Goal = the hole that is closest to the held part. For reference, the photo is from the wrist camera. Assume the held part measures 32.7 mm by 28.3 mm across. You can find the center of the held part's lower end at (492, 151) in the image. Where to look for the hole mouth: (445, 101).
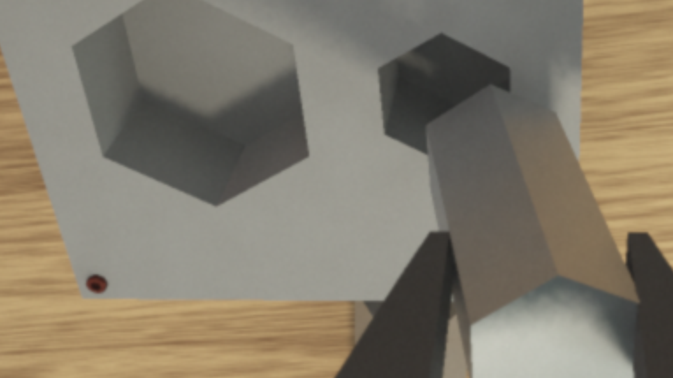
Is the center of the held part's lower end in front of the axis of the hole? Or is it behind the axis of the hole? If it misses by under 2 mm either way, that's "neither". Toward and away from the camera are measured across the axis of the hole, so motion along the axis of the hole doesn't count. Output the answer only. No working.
behind
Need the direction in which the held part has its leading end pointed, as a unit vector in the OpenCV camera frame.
[-0.15, -0.54, 0.83]
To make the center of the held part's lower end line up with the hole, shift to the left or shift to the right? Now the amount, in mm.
left, 11.5 mm
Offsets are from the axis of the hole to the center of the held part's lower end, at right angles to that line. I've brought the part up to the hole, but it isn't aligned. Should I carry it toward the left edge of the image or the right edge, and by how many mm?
The left edge, 11.5 mm
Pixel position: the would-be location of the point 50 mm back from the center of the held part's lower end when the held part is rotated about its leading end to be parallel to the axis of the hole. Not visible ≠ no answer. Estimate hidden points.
(481, 296)
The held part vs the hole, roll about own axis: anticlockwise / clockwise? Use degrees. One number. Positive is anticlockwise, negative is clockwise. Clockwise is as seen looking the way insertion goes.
0
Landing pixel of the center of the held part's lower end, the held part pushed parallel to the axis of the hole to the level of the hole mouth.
(493, 132)
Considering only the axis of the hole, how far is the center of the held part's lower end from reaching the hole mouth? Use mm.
8.2 mm
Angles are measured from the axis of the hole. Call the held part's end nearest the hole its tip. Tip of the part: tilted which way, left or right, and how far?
11° to the left
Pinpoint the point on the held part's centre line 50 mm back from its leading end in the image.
(537, 291)
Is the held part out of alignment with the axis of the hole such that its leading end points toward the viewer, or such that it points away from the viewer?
away
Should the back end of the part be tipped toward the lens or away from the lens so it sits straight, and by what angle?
Away from the lens, 2°
